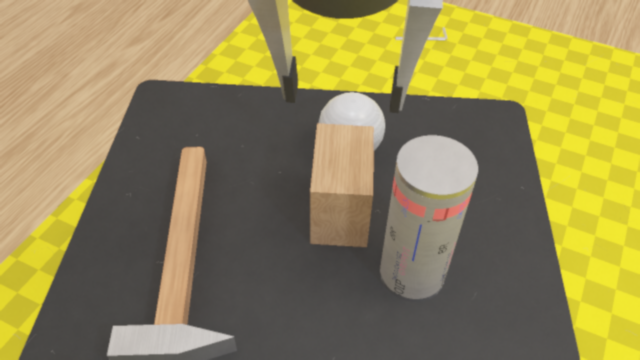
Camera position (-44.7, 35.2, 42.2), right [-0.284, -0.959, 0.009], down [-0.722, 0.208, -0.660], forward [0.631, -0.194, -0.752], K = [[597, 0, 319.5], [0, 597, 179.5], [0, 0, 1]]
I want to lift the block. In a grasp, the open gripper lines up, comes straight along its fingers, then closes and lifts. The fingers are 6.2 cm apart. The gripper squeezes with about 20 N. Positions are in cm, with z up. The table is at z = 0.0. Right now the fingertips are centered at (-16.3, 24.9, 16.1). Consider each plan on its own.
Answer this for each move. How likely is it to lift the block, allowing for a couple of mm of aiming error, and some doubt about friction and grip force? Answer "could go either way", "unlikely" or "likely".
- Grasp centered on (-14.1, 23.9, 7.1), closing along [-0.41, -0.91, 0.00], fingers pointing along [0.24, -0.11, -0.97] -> could go either way
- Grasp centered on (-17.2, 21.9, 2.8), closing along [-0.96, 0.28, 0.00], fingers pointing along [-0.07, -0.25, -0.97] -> unlikely
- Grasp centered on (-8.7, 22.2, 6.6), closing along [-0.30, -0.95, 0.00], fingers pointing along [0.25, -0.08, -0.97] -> unlikely
